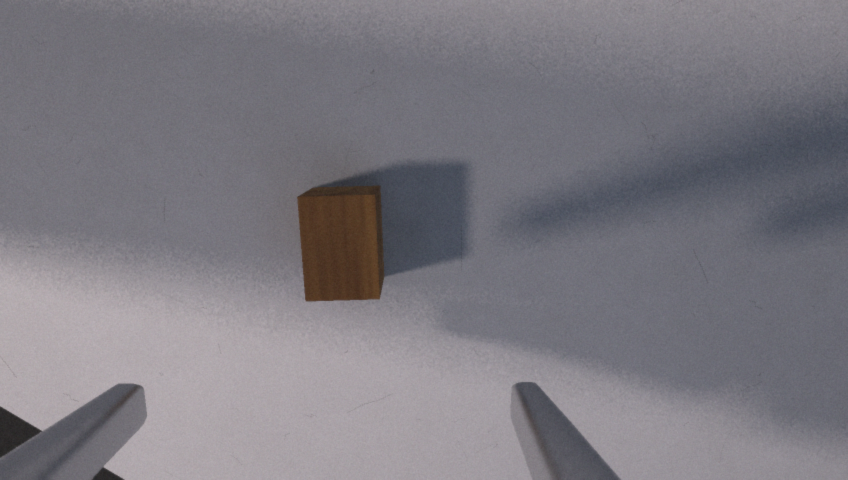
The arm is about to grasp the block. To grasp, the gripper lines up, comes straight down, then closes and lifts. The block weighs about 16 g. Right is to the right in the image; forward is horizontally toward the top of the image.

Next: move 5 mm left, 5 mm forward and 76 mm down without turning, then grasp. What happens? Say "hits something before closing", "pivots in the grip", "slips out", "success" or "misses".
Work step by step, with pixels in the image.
Open fingertips: (230, 287) and (461, 287)
Their height above the table: 10 mm
Way in: clear.
The fingers overlap it by 18 mm from their tips.
Width at the pads: 25 mm
Once gripped, the pads press on it head-on.
Weight: about 16 g
Center of mass: (344, 240), 18 mm horizontally from the middle of where it's gripped
The pads can hold that.
Answer: success
